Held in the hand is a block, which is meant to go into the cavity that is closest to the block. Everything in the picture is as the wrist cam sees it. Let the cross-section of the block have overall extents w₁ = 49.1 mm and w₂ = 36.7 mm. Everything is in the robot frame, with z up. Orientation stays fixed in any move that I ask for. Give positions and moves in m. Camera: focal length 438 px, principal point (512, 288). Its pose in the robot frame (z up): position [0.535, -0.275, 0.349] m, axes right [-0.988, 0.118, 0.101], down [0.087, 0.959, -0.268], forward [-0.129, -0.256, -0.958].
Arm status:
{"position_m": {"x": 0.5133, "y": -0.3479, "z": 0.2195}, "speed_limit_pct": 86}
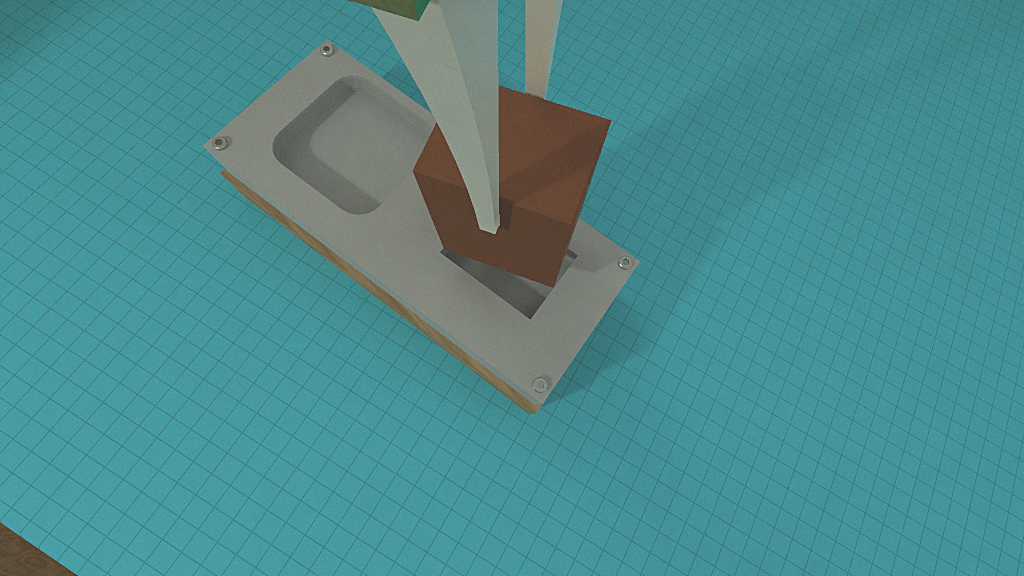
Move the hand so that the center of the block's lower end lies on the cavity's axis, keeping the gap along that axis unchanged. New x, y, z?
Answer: {"x": 0.5143, "y": -0.3420, "z": 0.2195}
